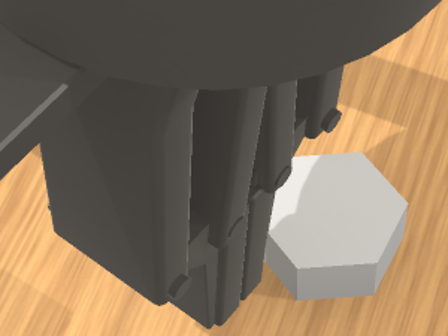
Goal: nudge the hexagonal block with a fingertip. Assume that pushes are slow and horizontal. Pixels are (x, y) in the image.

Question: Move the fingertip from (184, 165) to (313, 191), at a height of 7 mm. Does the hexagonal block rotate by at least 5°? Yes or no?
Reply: Yes
